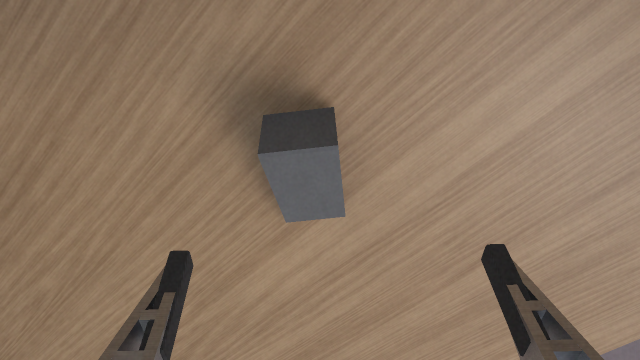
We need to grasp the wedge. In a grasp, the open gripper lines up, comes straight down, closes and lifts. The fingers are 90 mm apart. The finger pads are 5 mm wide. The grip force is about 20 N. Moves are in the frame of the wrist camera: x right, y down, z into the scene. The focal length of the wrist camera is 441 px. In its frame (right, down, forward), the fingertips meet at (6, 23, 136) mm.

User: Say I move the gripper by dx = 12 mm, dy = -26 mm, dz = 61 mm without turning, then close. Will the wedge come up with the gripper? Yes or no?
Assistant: Yes
